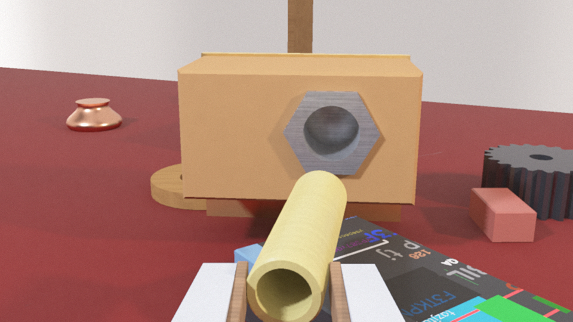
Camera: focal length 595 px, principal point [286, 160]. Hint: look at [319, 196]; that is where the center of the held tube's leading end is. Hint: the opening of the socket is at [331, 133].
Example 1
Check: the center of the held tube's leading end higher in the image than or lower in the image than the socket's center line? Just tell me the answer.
Lower
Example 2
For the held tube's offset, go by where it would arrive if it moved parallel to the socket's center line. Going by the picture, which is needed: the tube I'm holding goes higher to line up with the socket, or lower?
higher
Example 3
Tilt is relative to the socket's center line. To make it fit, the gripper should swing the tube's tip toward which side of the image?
Left
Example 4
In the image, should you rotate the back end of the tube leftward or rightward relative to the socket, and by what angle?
Rightward, 6°
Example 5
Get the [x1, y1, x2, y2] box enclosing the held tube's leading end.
[293, 170, 346, 221]
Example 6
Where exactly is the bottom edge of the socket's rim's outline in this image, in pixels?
[330, 161]
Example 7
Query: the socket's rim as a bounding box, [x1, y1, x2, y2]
[303, 106, 359, 161]
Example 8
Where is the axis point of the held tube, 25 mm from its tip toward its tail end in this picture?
[307, 230]
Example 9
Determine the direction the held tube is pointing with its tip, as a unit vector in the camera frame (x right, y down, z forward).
[0.17, -0.27, 0.95]
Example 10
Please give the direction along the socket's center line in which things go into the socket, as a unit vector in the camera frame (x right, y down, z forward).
[0.07, -0.27, 0.96]
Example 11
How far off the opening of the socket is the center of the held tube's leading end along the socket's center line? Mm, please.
Hard to tell when looking along the axis: roughly 32 to 54 mm. A look from the side would help.
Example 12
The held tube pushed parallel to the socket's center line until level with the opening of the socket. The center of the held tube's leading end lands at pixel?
[322, 156]
